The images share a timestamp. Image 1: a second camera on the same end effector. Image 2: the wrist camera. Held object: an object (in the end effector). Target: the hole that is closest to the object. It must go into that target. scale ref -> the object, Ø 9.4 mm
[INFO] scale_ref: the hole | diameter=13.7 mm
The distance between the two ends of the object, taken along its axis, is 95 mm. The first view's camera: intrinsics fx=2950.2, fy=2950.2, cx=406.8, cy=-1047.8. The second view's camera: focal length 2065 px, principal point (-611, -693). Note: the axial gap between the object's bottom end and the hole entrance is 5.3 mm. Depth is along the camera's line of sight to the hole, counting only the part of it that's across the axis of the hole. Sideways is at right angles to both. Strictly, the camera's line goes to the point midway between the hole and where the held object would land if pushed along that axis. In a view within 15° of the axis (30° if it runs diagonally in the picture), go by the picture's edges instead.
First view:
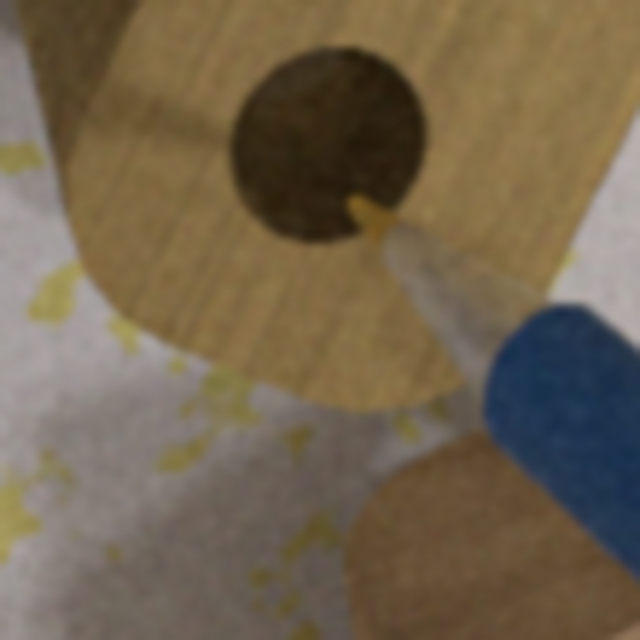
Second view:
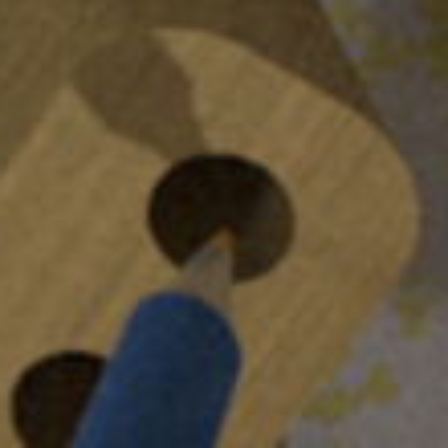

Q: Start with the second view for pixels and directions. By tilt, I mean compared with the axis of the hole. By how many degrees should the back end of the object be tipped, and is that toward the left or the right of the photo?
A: 17°, toward the right.

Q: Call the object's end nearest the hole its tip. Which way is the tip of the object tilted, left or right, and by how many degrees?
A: Right, 17 degrees

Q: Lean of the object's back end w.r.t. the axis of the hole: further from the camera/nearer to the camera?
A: Nearer

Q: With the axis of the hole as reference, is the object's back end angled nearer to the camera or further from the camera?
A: Nearer

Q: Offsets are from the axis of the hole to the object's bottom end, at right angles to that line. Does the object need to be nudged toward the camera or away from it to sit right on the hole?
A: Away from it

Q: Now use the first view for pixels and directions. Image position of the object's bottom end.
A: (354, 203)

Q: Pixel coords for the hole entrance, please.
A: (328, 145)

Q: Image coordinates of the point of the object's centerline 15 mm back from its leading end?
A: (481, 318)

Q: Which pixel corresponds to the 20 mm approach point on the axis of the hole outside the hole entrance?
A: (395, 295)

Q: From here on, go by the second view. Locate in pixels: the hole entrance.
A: (220, 218)

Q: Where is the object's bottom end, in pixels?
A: (225, 234)

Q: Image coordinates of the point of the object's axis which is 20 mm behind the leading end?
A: (187, 334)

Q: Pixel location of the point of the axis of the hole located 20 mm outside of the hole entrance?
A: (264, 345)

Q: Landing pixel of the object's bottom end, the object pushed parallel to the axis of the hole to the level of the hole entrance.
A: (215, 204)

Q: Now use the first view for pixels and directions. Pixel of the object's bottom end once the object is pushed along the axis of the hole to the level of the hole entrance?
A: (337, 165)

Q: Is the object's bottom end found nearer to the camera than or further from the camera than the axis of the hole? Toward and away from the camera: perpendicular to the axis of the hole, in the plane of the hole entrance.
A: Further

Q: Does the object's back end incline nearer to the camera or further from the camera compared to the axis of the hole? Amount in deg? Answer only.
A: Further, 11 deg

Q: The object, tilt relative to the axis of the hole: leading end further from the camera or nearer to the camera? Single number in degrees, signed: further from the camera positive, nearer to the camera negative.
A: -11
